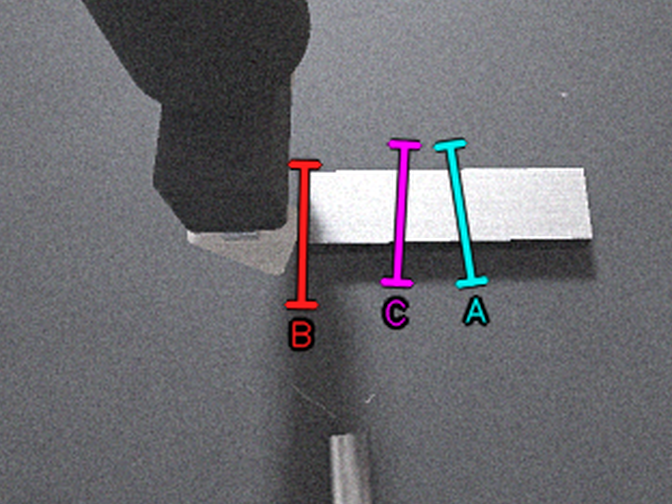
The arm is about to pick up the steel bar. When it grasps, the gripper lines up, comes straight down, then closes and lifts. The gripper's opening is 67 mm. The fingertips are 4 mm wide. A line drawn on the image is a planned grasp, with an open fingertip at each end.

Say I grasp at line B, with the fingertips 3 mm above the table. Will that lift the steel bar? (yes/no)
no
